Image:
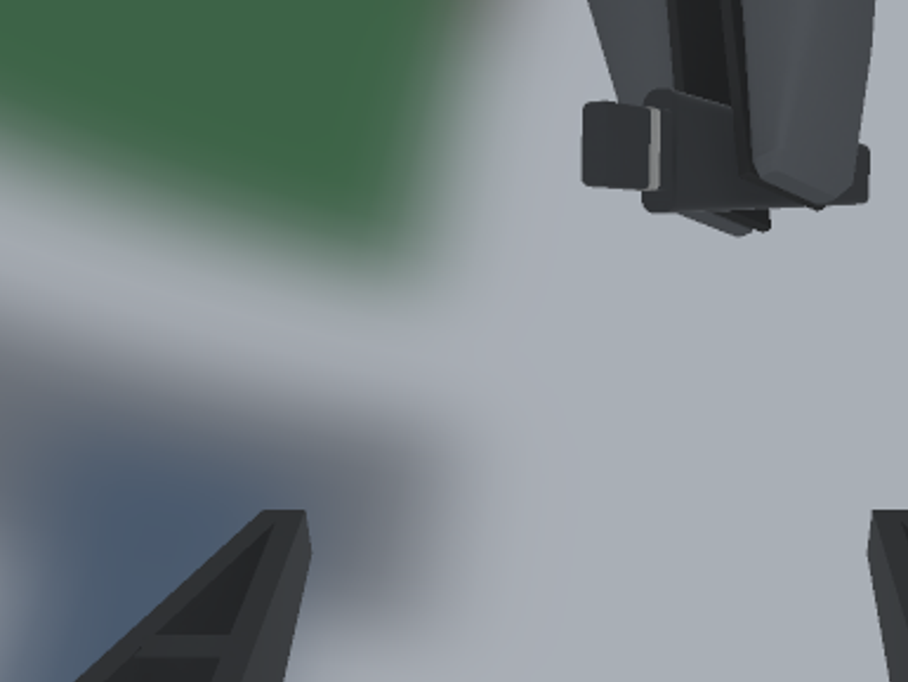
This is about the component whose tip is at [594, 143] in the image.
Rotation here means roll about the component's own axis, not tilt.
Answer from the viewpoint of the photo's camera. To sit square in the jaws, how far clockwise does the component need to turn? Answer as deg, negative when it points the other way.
-18
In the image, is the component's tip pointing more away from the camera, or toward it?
Toward
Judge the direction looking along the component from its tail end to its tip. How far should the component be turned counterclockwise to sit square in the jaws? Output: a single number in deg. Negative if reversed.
-18
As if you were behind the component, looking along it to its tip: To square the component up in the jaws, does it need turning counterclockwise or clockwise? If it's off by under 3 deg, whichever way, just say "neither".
Clockwise
